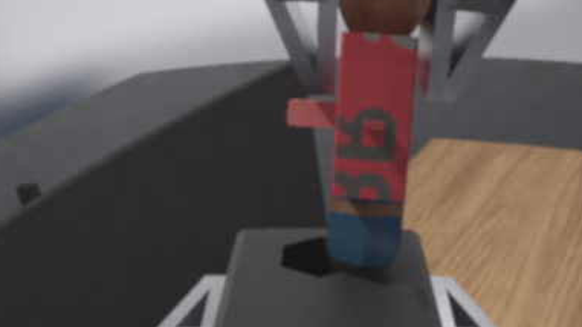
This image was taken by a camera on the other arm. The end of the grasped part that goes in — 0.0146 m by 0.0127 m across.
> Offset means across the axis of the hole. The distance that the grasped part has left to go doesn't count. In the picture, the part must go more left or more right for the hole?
More left

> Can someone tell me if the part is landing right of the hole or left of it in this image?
It's landing right of it.

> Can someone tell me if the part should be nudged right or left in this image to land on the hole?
It should be nudged left.

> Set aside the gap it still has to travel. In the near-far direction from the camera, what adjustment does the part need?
Move it farther from the camera.

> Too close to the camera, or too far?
Too close.

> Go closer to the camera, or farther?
Farther.

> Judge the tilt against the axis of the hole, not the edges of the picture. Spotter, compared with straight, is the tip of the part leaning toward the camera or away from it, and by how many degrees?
Toward the camera, 13.3°

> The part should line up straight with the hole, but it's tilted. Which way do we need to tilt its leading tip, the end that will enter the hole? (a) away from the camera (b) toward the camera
a

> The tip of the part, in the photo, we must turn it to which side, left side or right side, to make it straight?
right

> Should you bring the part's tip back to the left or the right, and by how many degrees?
The right, 3.0°
